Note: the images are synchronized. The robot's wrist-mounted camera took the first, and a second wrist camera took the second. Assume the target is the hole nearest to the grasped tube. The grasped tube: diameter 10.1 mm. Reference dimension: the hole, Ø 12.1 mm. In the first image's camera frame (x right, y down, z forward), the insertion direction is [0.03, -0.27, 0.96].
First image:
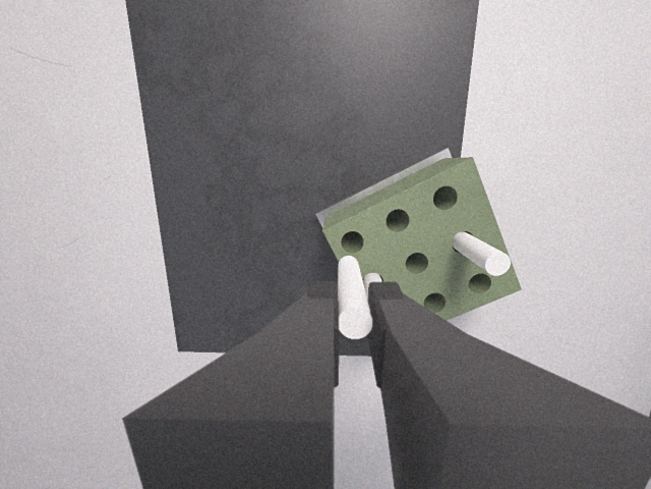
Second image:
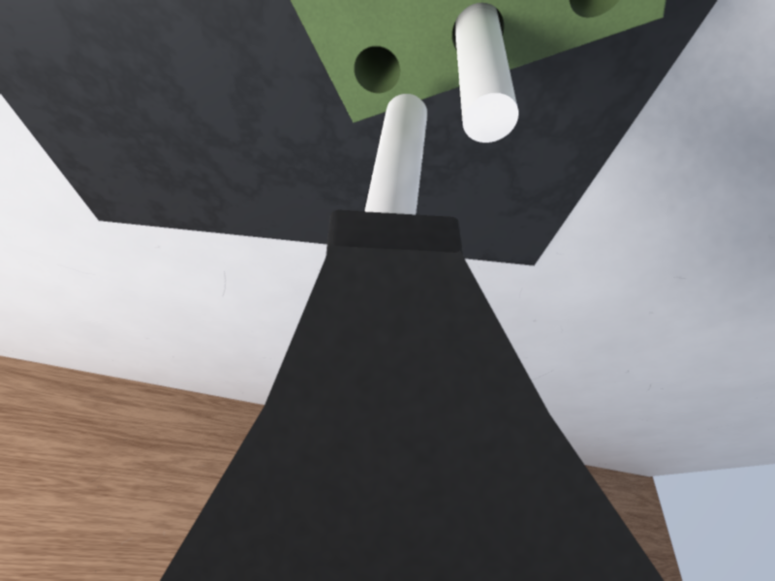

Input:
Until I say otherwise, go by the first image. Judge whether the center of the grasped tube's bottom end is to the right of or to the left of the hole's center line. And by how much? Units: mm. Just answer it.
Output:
left, 3.9 mm
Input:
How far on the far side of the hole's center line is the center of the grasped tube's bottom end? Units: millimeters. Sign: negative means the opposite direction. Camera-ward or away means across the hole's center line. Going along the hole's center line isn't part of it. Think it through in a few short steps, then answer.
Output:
The first image: tip at [348, 265], hole at [352, 242]
The second image: tip at [407, 111], hole at [377, 70]
Let g be the gap along the axis, d the offset away from the first image's camera, and s the offset to the right in the first image
s ≈ -3.9 mm
In the first image it looks 10.8 mm out along the axis: 0.26 g + 0.96 d + 0.05 s = 10.8
In the second image it looks 7.4 mm out along the axis: 0.47 g - 0.21 d - 0.86 s = 7.4
Solving: g = 12.2 mm, d = 8.1 mm
=> +8.1
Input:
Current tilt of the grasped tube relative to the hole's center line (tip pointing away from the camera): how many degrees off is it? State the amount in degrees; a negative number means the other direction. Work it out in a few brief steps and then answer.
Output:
If it were straight, the grasped tube would be seen about 20° from end-on
It's seen about 16° from end-on
Its tail end leans 20 - 16 = 4° nearer to the camera, so its tip points further from the camera
=> +4
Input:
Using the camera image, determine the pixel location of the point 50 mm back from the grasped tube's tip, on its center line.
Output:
[353, 305]
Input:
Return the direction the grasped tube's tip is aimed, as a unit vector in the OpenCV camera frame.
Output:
[0.04, -0.20, 0.98]
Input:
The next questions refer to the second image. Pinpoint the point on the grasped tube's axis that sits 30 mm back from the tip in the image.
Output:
[393, 196]
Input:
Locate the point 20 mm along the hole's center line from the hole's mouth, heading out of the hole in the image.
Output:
[370, 116]
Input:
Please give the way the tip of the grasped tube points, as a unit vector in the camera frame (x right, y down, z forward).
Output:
[0.12, -0.83, 0.54]
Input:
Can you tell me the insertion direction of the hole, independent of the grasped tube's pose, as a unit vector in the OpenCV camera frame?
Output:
[0.06, -0.84, 0.54]
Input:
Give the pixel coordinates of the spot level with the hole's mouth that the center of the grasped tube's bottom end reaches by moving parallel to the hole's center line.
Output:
[408, 84]
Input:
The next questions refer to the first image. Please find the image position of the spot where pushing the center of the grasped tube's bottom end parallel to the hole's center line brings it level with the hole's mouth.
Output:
[347, 257]
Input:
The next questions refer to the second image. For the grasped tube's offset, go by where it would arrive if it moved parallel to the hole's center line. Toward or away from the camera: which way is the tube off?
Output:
Away from the camera
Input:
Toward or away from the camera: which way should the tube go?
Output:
Toward the camera
